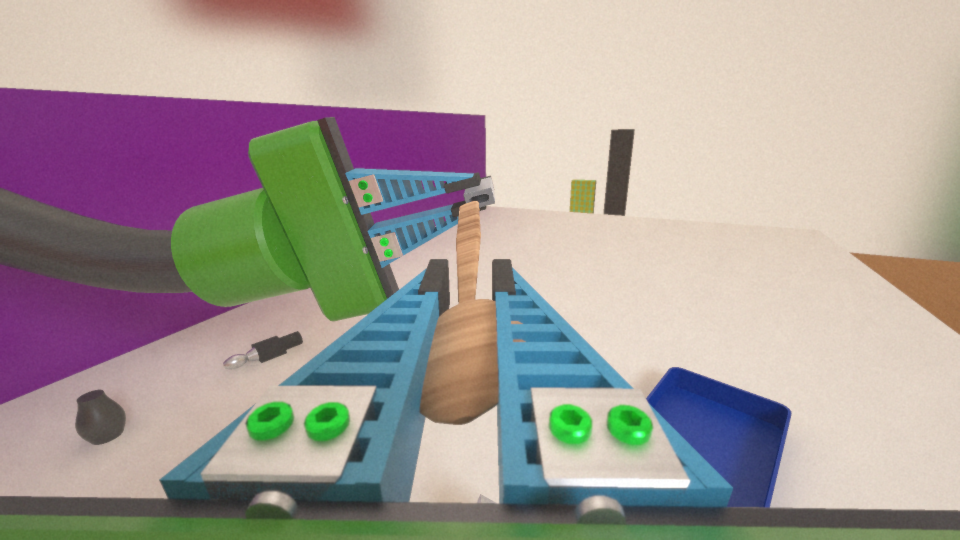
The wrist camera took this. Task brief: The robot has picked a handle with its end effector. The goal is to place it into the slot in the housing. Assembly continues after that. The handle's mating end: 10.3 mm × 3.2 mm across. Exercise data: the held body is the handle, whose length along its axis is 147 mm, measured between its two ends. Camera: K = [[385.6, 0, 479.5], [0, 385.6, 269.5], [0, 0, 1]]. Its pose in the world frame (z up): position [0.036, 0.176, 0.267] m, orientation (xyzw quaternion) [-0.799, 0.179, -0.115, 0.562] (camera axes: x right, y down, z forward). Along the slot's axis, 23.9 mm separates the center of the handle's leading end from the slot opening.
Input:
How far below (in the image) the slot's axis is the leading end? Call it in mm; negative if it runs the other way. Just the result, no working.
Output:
-2.6

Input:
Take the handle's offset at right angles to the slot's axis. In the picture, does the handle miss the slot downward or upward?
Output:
It misses upward in the picture.

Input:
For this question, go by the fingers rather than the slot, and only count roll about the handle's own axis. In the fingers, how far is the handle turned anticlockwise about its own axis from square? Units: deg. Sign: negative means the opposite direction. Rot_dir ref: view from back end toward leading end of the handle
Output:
18

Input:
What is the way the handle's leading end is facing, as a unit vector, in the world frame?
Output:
[0.40, 0.91, 0.07]

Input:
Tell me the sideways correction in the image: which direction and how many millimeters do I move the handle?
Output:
Right, 4.8 mm

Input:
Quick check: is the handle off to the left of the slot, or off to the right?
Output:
It's off to the left.

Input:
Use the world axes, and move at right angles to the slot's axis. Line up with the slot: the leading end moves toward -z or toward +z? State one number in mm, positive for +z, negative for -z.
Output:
-2.6

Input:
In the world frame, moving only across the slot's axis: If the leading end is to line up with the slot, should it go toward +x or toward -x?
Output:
+x

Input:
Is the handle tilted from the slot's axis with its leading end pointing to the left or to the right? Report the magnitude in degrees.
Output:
Left, 2°

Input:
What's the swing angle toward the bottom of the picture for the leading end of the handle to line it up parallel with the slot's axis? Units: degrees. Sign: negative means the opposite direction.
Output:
1

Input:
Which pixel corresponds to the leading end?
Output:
[469, 204]

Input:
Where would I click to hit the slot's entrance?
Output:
[479, 199]

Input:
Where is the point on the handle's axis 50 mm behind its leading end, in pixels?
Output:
[468, 236]

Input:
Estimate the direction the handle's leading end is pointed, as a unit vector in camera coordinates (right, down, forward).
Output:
[-0.02, -0.41, 0.91]

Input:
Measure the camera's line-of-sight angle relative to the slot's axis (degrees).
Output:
13°

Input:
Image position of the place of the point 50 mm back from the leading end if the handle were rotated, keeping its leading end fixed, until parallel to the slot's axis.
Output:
[463, 233]

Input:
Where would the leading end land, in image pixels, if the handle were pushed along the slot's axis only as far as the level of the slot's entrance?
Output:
[471, 194]
